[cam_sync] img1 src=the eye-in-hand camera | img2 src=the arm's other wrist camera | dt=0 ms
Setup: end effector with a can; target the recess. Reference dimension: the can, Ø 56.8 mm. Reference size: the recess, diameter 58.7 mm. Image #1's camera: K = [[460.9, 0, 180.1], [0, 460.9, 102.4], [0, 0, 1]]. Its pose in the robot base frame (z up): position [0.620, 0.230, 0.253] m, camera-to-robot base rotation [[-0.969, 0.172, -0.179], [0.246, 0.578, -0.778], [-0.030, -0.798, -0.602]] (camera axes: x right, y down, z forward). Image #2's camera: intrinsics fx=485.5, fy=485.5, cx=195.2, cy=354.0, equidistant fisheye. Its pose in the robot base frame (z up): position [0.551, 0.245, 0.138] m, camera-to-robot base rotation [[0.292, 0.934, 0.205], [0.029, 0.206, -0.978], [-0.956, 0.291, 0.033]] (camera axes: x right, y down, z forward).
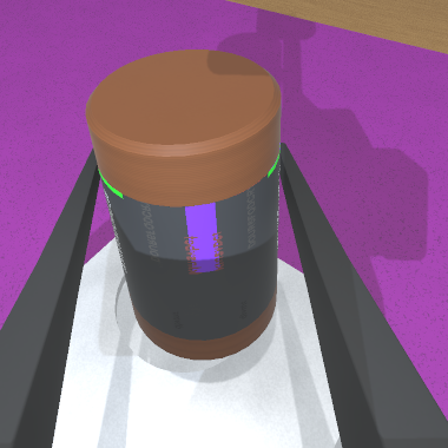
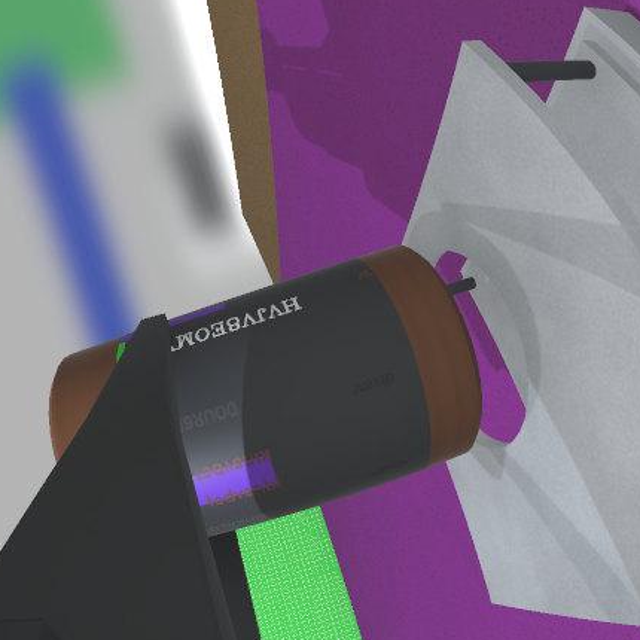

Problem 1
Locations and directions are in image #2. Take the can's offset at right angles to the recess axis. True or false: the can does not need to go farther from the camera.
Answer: False
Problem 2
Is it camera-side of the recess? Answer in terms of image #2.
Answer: Yes.
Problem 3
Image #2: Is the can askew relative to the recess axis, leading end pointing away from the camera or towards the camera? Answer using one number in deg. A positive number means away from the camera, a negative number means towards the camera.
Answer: -6
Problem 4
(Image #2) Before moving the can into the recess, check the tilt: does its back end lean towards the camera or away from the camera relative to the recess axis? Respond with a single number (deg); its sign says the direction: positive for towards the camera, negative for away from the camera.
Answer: -6
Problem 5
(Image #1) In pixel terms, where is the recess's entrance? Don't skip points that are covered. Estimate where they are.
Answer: [184, 298]
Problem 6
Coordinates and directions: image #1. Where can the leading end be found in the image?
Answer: [203, 291]
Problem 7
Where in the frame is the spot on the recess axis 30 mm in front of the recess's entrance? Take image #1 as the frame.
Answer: [182, 256]
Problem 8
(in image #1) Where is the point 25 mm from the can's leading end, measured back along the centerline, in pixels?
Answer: [199, 249]
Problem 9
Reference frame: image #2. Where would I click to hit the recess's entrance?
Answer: [465, 351]
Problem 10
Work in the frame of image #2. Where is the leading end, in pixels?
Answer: [433, 348]
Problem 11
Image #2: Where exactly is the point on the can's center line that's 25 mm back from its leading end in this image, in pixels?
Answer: [346, 378]
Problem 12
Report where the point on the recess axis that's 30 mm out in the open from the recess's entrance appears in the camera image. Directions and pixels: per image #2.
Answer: [373, 384]
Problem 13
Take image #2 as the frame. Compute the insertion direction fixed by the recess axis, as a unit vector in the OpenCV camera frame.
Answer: [0.96, -0.29, -0.03]
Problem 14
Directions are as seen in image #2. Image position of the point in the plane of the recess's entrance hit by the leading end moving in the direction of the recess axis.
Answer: [474, 333]
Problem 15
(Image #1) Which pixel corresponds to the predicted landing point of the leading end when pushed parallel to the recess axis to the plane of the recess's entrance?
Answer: [203, 309]
